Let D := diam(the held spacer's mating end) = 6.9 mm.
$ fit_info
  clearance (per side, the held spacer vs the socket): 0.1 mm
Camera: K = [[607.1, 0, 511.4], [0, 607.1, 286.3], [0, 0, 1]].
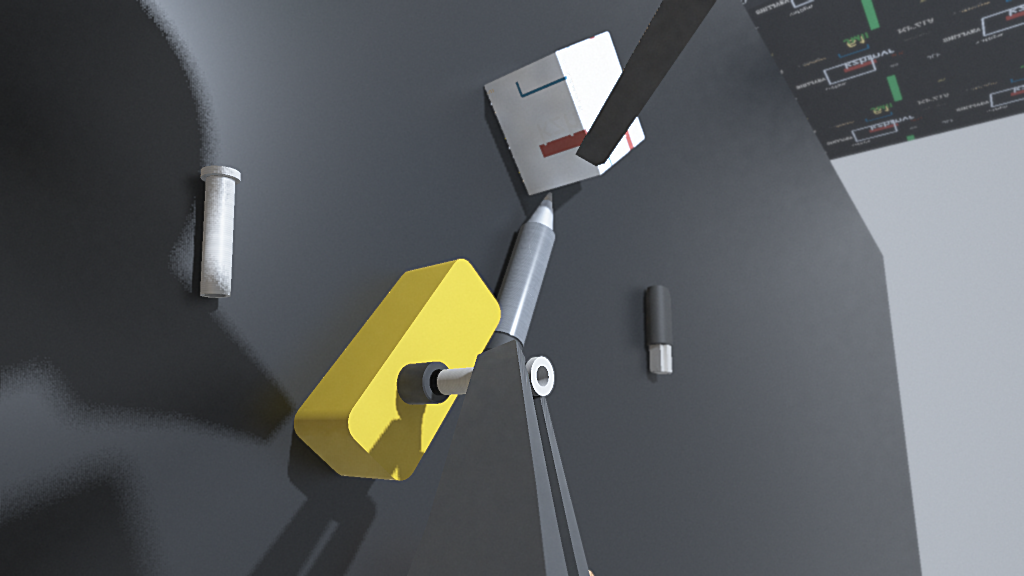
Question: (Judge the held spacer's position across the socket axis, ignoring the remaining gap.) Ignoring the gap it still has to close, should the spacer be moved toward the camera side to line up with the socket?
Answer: Yes
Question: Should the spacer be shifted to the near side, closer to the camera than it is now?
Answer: Yes
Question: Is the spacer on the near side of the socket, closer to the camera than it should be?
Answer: No
